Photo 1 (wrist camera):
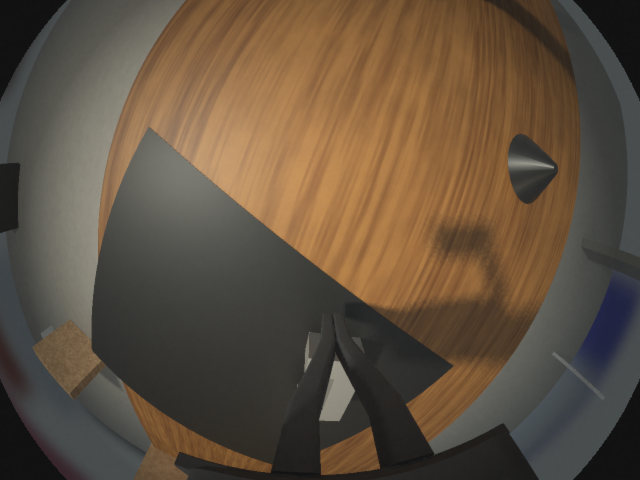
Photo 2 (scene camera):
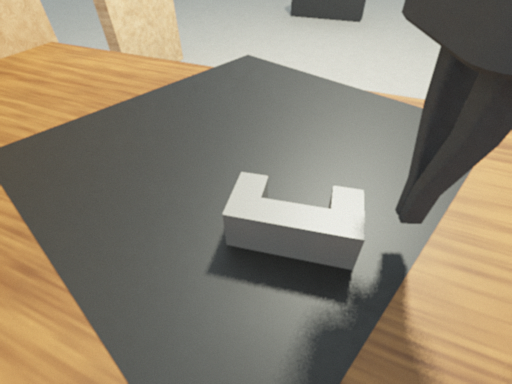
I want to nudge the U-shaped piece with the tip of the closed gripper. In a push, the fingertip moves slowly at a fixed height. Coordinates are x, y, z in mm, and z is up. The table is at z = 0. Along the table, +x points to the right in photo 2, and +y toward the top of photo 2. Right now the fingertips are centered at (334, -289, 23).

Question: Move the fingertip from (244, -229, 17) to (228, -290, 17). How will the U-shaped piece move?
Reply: It slides, and turns counterclockwise by about 40° (seen from above).
